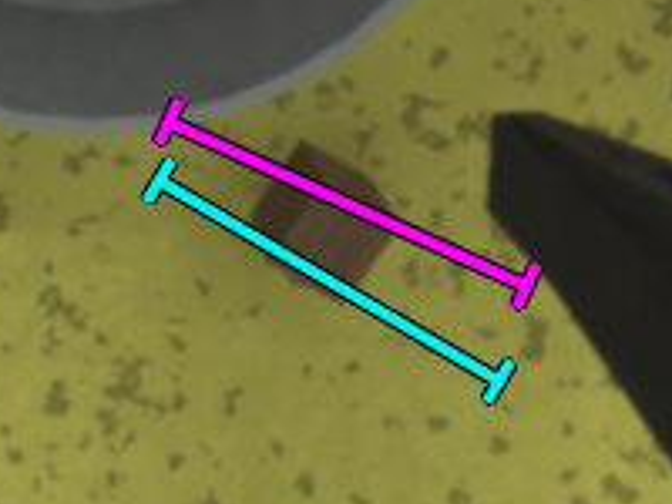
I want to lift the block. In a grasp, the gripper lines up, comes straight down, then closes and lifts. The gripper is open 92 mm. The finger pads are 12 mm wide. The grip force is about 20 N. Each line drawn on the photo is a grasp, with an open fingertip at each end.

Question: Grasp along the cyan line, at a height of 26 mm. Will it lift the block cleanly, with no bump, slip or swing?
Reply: No.
